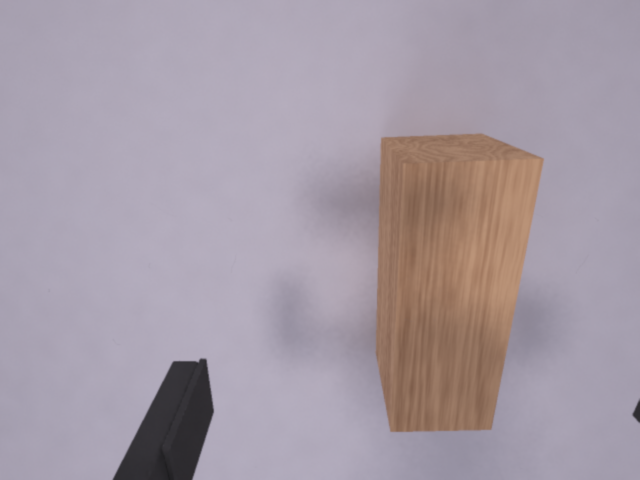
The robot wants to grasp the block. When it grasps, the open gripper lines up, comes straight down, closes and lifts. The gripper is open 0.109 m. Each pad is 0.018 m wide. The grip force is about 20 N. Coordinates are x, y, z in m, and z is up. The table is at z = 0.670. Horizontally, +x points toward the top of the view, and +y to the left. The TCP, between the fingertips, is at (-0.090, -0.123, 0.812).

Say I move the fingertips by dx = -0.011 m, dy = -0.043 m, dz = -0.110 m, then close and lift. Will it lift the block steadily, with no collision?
Yes

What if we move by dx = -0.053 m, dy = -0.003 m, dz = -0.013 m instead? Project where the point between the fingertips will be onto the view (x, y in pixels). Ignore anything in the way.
(408, 476)

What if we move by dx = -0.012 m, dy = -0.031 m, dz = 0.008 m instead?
(554, 450)

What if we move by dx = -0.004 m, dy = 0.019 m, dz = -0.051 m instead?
(340, 293)

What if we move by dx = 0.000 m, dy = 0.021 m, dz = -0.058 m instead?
(336, 275)
